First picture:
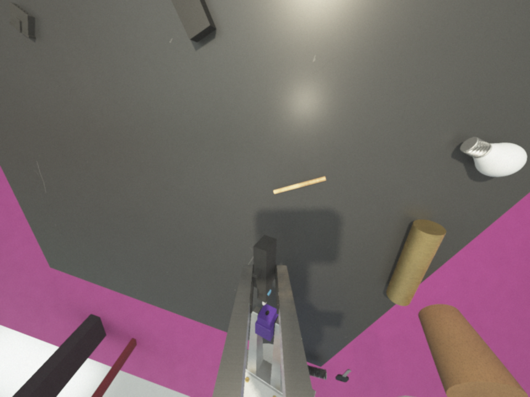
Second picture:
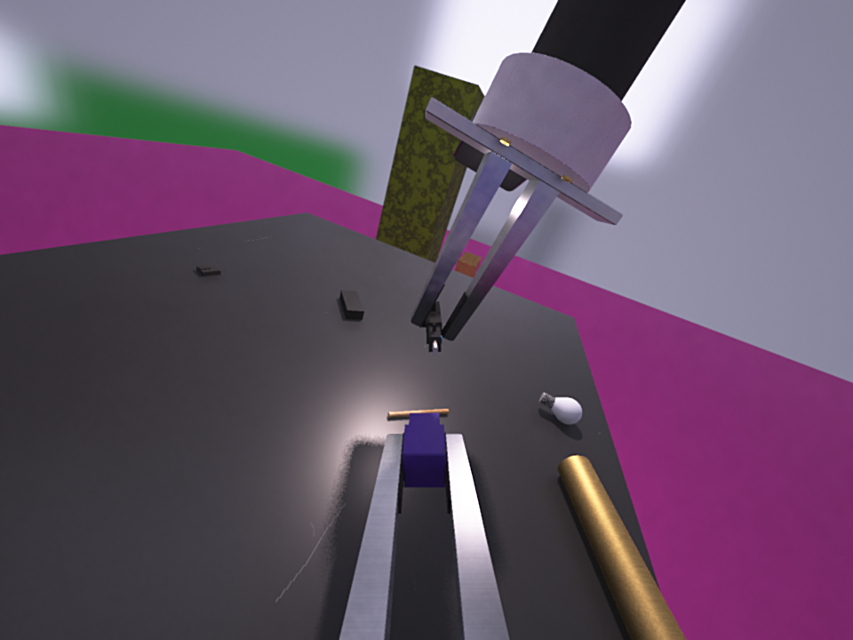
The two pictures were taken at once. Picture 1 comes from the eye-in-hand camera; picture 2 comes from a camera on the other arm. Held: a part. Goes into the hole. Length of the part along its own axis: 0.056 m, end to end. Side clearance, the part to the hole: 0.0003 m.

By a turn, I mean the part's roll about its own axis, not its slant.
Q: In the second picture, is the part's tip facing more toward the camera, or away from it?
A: Toward
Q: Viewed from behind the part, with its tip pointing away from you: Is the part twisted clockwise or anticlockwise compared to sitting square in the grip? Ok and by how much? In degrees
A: Clockwise, 28 deg
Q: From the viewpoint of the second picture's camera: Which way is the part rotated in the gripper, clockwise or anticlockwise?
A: Anticlockwise
